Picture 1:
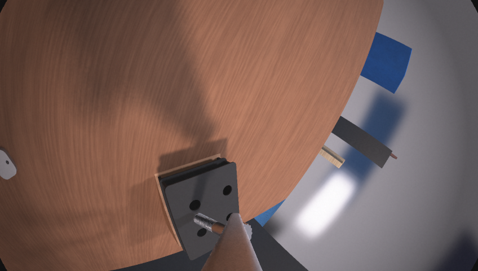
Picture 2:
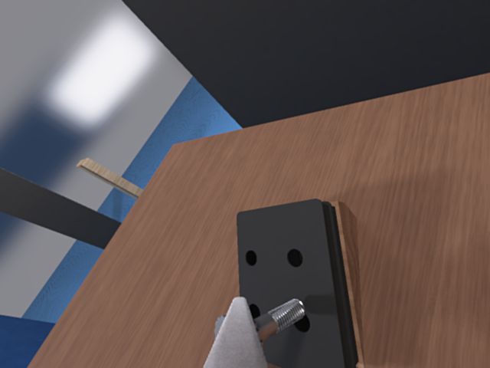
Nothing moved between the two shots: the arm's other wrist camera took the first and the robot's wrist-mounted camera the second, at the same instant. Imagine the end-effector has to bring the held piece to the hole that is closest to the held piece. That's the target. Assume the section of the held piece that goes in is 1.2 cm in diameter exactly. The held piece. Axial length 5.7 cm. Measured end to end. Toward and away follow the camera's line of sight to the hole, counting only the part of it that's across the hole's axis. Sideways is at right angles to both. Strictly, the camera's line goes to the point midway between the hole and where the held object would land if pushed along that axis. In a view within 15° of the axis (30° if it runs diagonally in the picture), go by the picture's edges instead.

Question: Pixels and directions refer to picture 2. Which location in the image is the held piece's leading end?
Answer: (298, 308)
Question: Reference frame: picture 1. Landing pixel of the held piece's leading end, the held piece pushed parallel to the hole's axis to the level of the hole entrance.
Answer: (194, 214)
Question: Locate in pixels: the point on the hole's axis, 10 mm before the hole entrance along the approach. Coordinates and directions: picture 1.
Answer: (199, 210)
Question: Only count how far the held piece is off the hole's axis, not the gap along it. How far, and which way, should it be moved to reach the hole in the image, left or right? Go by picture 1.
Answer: 7.2 mm right
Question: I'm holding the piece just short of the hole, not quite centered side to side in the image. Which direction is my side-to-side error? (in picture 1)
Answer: Leftward.
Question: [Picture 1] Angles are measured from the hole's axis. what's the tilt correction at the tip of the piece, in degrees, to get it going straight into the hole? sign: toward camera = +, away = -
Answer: +2°
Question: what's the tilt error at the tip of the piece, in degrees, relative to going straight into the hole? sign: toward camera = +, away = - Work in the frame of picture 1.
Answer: -2°
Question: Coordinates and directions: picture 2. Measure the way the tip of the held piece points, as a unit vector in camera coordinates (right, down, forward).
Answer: [0.78, 0.00, 0.63]
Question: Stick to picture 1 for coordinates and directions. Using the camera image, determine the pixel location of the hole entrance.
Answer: (195, 205)
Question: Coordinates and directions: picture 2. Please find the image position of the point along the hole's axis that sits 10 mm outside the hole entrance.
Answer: (294, 326)
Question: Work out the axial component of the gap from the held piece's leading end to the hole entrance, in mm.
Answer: 7.5 mm
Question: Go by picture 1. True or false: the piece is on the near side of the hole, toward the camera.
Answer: False
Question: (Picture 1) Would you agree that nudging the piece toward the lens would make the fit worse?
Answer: No
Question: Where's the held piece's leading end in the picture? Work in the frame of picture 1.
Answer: (197, 217)
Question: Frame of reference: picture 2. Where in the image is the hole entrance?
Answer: (301, 321)
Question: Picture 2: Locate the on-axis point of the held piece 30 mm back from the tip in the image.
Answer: (266, 325)
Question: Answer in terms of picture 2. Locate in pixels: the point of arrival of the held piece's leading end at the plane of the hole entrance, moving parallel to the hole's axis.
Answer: (303, 305)
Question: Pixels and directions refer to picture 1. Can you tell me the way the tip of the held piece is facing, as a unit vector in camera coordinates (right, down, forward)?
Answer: [-0.78, 0.00, 0.63]
